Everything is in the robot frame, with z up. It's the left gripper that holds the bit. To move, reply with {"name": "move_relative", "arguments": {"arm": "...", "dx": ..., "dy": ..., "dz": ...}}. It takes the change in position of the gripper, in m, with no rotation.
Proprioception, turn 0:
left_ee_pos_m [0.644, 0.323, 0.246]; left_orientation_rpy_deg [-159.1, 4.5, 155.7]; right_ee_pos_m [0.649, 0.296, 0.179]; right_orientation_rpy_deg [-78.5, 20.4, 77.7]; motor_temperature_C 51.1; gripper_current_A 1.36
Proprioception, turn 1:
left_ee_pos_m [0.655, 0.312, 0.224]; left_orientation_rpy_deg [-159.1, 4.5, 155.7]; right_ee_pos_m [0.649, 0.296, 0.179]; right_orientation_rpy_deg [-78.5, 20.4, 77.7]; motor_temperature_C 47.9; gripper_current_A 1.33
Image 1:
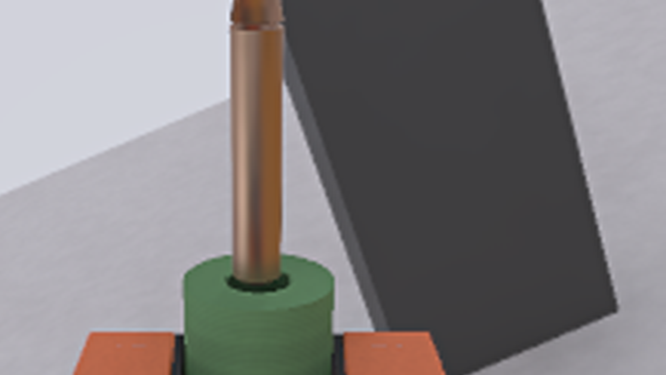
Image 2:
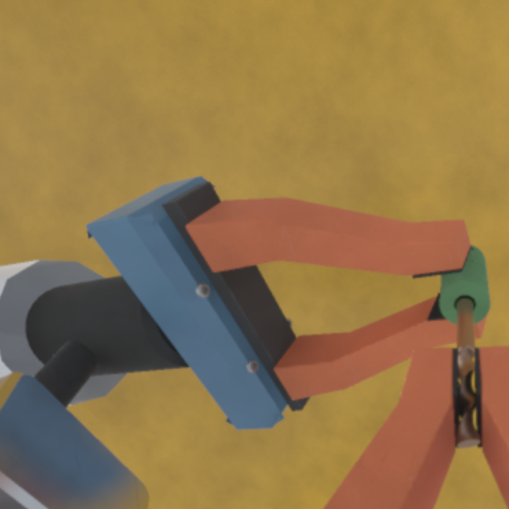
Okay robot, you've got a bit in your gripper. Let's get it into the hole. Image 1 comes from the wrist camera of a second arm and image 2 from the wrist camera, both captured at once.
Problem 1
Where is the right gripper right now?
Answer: [0.649, 0.296, 0.179]

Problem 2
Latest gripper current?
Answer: 1.33 A

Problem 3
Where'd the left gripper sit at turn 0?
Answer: [0.644, 0.323, 0.246]

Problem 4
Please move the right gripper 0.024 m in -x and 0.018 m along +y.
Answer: {"name": "move_relative", "arguments": {"arm": "right", "dx": -0.024, "dy": 0.018, "dz": 0.000}}
